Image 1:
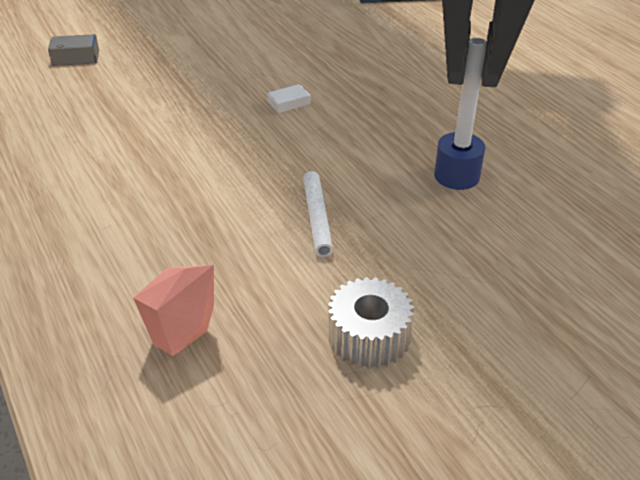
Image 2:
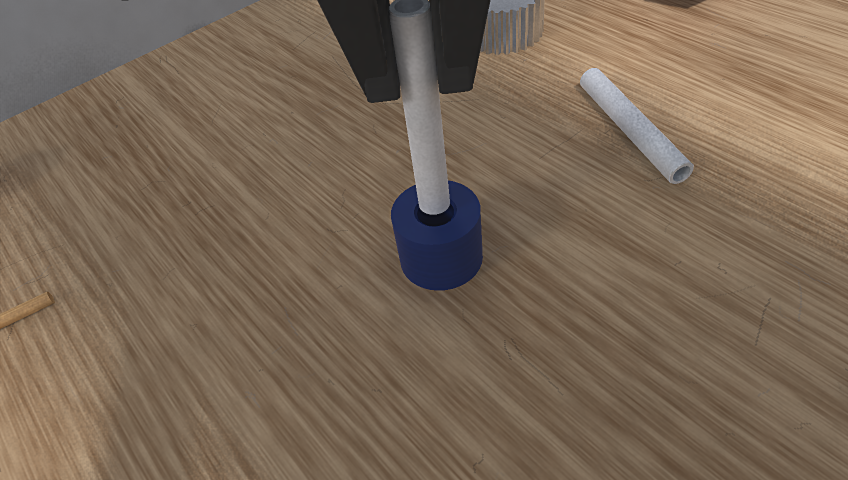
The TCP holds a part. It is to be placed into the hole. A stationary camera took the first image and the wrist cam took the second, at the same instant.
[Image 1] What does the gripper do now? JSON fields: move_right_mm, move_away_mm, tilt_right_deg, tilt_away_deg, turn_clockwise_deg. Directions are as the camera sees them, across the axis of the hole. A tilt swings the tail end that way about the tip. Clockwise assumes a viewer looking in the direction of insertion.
{"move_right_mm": -0.1, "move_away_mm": 0.8, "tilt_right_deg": 0, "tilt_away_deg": 0, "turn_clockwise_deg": 0}
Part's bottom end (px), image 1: [462, 142]
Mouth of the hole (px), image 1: [461, 145]
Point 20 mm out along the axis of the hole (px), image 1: [466, 112]
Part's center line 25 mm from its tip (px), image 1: [468, 100]
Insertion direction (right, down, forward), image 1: [0.00, 0.75, 0.67]
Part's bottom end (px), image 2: [434, 203]
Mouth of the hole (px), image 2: [435, 210]
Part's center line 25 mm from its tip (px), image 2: [425, 130]
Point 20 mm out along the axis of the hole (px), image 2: [428, 154]
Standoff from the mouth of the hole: 2.1 mm
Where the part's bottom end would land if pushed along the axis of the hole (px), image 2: [435, 208]
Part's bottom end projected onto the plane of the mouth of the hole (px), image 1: [461, 146]
